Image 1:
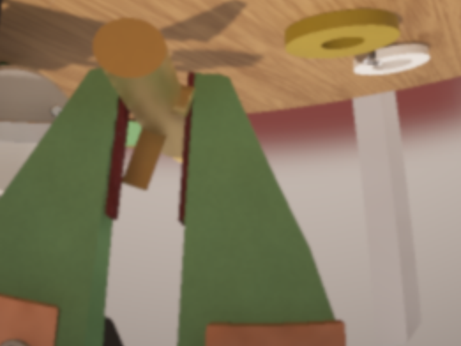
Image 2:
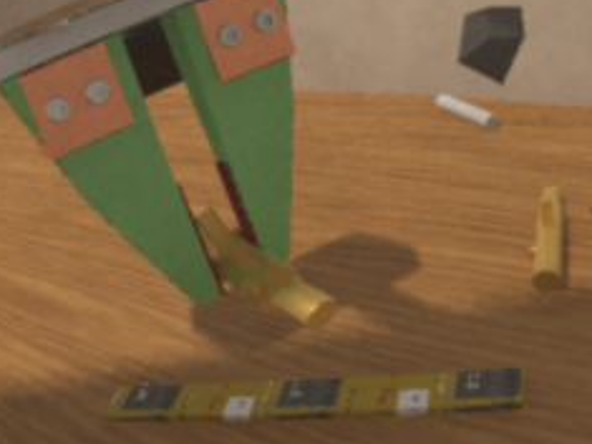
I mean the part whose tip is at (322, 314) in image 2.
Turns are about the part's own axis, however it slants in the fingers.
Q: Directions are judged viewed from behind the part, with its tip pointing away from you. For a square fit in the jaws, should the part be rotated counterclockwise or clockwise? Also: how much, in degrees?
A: Counterclockwise, 14°

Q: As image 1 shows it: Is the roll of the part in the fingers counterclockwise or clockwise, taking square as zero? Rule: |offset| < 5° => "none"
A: Clockwise

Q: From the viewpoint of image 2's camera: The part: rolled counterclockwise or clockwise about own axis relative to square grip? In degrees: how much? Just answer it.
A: Counterclockwise, 14°

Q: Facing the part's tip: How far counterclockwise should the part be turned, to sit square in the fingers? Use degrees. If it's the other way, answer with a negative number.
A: -14
